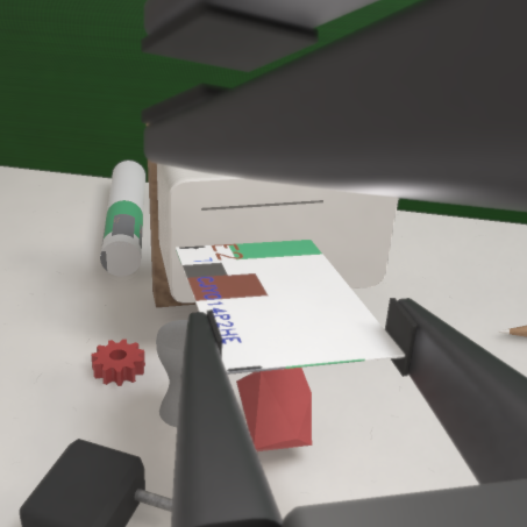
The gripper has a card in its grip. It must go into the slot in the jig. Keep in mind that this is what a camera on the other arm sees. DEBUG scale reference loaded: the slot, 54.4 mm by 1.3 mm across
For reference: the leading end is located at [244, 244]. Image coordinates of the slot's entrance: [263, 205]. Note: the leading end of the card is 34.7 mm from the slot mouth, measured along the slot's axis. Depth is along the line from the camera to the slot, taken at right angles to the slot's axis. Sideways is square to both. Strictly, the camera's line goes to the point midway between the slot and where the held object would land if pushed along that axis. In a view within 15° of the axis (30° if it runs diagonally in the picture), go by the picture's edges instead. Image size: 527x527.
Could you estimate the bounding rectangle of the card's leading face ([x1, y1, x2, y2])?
[179, 239, 307, 249]
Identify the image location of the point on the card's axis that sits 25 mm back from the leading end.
[260, 271]
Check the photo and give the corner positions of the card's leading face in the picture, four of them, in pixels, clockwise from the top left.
[179, 247], [307, 239], [307, 241], [179, 249]
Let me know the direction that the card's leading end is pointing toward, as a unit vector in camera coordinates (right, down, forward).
[-0.21, -0.44, 0.87]
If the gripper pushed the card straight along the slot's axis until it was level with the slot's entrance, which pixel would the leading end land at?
[227, 205]
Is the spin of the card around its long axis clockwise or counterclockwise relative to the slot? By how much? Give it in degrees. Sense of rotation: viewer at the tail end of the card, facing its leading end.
clockwise, 2 degrees
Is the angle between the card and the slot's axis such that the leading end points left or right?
left
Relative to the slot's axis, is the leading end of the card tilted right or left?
left
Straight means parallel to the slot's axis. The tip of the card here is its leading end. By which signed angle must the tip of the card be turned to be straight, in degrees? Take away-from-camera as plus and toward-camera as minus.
-4°
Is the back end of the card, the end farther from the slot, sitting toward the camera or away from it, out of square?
Toward the camera
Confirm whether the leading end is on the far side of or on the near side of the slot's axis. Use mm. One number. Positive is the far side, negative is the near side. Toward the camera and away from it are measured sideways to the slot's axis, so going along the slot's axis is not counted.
-7.8
